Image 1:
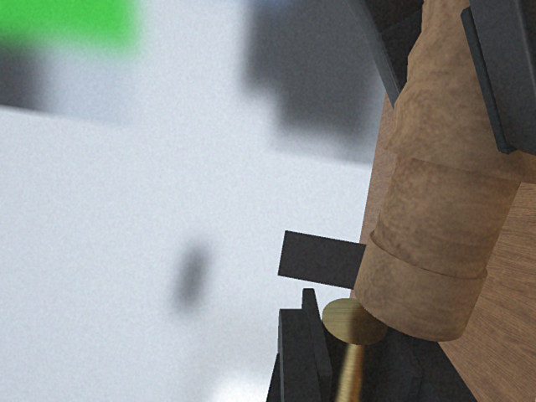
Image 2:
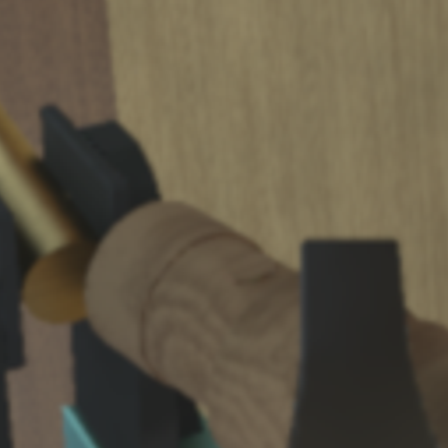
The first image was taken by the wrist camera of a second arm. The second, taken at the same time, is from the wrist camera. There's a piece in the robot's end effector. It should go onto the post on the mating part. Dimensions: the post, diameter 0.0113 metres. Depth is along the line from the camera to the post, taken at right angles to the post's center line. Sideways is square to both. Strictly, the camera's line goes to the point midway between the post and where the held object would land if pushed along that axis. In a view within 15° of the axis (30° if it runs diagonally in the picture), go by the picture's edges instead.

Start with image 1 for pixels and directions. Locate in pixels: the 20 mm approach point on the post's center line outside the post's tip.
[370, 219]
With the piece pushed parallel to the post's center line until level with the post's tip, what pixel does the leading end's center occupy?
[402, 318]
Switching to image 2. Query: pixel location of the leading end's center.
[152, 274]
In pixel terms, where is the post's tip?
[71, 283]
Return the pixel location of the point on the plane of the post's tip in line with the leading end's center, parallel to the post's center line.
[141, 261]
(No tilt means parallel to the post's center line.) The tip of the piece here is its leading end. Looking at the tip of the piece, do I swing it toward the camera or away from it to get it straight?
Toward
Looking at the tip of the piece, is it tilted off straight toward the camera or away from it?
Away
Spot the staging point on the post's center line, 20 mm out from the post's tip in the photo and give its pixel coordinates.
[144, 389]
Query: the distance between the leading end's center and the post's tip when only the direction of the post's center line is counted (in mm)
2.8
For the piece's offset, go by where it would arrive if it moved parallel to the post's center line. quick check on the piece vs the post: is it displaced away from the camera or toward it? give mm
away from the camera, 3.7 mm
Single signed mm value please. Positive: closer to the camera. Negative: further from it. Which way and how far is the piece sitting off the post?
-3.7
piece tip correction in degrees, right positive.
13
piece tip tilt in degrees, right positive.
-13
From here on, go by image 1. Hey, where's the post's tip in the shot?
[354, 319]
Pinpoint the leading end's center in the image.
[405, 306]
